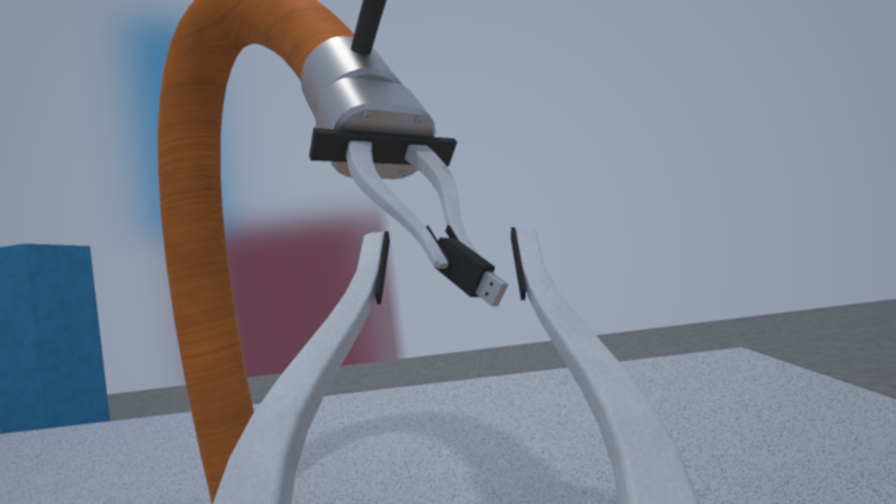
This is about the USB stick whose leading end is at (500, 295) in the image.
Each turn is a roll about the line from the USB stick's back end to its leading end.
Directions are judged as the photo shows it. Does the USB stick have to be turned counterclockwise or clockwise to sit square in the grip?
Counterclockwise
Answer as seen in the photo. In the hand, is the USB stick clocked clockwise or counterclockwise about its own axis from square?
Clockwise
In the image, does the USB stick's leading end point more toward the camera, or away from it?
Toward
